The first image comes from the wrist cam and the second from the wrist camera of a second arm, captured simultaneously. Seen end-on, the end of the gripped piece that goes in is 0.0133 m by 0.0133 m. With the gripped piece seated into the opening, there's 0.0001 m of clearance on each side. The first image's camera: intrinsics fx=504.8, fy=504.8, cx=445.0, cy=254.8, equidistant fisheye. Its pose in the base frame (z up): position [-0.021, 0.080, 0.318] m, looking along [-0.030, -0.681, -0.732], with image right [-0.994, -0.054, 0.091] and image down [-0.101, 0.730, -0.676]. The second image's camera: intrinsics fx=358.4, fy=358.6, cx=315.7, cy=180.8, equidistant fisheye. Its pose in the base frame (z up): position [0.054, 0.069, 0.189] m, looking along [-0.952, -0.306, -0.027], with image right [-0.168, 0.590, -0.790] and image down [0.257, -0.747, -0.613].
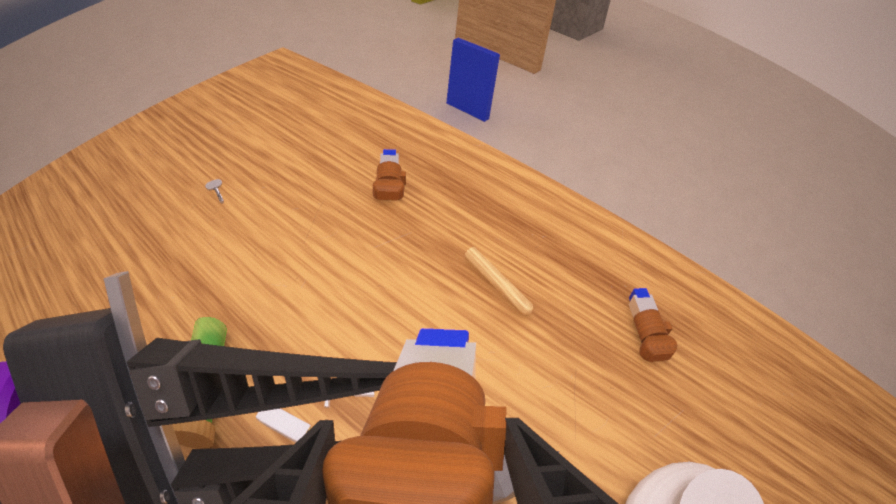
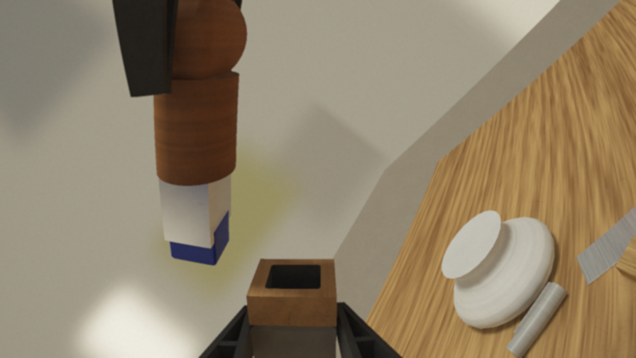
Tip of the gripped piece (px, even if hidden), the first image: (444, 350)
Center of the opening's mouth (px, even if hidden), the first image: (425, 429)
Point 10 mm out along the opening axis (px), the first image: (426, 446)
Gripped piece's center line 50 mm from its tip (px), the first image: (414, 468)
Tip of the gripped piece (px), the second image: (201, 249)
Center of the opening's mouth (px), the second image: (294, 276)
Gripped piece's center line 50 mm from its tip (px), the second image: (197, 65)
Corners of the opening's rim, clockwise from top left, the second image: (271, 264), (320, 264), (320, 289), (264, 288)
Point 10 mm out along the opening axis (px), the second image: (292, 240)
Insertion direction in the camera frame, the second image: [0.01, 0.98, 0.22]
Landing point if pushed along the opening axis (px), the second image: (202, 262)
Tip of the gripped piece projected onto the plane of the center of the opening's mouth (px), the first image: (443, 345)
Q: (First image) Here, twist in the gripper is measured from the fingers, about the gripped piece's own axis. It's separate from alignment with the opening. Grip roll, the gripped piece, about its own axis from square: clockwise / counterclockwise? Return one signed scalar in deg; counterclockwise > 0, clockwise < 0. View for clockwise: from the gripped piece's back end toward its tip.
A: 1
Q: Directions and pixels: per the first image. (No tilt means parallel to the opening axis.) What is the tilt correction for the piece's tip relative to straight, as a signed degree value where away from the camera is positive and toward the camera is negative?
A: +6°
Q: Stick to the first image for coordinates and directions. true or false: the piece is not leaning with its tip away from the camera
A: true
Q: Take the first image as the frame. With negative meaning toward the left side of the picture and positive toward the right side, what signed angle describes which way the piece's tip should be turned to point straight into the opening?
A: -10°
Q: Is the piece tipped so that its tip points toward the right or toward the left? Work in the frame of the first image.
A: Its tip points toward the right.
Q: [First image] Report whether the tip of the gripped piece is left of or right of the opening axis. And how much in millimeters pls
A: Right, 7.4 mm
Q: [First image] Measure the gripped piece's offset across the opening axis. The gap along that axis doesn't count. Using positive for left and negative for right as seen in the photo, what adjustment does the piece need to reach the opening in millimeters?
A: +7.4 mm
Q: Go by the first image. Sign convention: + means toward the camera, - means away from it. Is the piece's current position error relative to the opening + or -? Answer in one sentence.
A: The error is +.
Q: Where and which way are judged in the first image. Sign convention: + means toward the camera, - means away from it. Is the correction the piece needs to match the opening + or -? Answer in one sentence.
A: The correction is -.
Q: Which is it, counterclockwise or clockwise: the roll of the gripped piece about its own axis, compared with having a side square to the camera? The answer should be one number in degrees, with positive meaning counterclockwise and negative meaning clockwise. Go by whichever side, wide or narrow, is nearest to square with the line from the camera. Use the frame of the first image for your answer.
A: 12
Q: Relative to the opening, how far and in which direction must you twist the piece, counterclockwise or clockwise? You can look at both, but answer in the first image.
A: Twist it 3° counterclockwise.
